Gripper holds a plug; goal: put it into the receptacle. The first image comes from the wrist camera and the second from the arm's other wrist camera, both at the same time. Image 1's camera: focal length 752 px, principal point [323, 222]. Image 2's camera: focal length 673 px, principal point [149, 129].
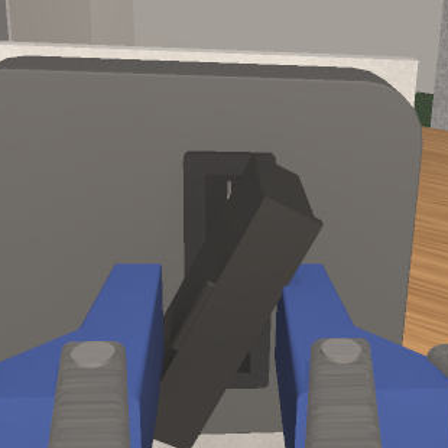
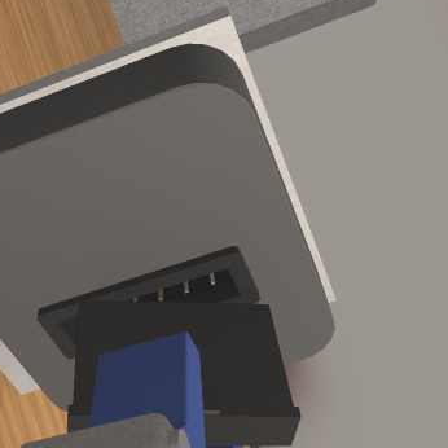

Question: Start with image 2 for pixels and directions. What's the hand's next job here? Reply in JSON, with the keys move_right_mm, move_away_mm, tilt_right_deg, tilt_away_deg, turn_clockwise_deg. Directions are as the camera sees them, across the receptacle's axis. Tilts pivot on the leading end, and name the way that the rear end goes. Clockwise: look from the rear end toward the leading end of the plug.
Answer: {"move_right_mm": -5.0, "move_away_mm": 3.1, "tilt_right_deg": 0, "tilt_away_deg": -1, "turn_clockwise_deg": -27}

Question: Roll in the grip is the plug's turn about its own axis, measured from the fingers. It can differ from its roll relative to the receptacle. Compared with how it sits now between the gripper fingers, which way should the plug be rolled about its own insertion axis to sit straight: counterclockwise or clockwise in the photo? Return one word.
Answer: counterclockwise

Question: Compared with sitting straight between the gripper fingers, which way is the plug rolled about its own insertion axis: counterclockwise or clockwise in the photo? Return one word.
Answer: clockwise

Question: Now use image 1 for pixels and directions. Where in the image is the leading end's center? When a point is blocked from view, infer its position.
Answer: [222, 259]

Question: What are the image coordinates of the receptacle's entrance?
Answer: [228, 278]

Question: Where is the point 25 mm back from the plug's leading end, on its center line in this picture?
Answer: [224, 328]

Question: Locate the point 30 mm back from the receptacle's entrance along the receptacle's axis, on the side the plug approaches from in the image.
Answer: [230, 365]

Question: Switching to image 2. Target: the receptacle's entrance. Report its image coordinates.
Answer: [148, 309]

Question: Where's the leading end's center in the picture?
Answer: [172, 315]

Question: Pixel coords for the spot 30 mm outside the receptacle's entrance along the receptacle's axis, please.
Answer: [154, 438]

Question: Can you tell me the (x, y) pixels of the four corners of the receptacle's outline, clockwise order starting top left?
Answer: [57, 322], [227, 268], [241, 295], [74, 346]

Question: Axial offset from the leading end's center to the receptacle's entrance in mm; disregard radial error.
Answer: 4.8 mm

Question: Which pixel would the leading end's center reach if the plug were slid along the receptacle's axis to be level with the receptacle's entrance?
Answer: [171, 297]

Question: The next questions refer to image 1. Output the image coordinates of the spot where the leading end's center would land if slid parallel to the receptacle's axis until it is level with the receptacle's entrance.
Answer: [222, 249]
